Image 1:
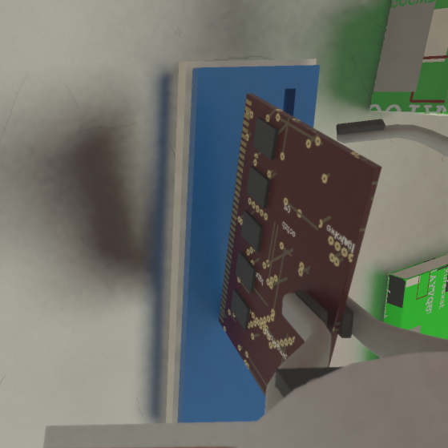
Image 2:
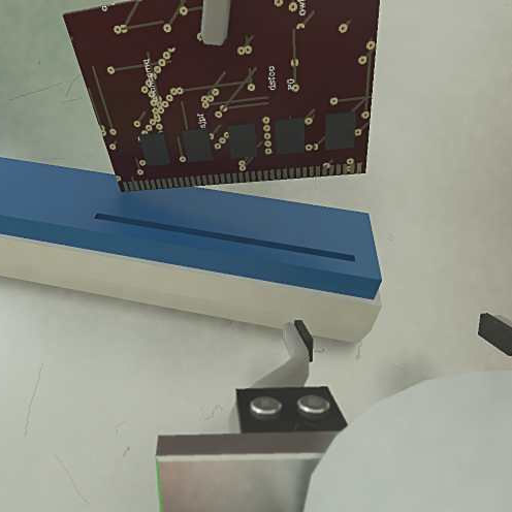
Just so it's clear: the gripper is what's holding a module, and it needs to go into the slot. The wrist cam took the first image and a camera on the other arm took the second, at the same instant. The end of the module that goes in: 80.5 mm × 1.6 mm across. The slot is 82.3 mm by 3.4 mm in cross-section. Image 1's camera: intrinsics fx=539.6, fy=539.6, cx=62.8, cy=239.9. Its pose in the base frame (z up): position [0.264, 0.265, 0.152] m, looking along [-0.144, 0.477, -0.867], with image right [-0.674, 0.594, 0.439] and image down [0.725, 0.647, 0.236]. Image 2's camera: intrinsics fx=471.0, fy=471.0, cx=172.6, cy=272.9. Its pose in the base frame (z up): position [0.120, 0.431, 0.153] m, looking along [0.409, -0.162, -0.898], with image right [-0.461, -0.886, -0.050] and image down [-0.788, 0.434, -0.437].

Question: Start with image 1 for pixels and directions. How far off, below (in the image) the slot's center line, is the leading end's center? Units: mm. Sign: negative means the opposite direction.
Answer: -0.8
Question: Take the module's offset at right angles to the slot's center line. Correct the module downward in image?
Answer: Yes
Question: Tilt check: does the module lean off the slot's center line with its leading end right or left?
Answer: left
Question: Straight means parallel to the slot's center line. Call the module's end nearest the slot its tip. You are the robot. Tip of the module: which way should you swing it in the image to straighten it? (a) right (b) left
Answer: a
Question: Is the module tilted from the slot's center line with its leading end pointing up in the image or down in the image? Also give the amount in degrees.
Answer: up, 13.1°
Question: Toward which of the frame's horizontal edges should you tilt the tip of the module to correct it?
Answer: Toward the bottom edge
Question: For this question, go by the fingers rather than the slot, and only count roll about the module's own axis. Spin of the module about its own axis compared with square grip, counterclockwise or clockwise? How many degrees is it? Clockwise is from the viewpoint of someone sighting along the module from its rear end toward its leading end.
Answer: clockwise, 1.4°
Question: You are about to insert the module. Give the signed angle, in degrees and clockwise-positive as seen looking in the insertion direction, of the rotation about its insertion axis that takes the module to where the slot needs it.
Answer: +2.1°
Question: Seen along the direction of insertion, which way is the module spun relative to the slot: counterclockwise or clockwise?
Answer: It's spun counterclockwise.
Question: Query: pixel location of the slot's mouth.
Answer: (278, 215)
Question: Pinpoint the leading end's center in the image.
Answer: (233, 219)
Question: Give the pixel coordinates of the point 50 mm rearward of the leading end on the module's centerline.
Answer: (317, 313)
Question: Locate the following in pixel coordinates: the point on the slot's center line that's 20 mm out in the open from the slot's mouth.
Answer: (304, 230)
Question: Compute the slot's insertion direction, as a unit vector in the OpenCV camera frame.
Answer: [0.00, -0.27, 0.96]
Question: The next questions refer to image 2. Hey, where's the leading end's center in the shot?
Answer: (235, 182)
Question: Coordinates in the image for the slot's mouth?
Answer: (220, 236)
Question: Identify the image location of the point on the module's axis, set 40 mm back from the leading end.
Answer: (218, 58)
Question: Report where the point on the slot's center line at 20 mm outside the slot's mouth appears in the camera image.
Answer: (228, 178)
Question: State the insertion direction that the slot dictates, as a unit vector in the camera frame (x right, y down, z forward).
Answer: [-0.05, 0.78, 0.62]
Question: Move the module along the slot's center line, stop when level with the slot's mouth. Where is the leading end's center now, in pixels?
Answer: (231, 207)
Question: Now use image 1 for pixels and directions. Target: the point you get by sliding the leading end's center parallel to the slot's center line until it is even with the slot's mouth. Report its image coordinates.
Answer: (224, 212)
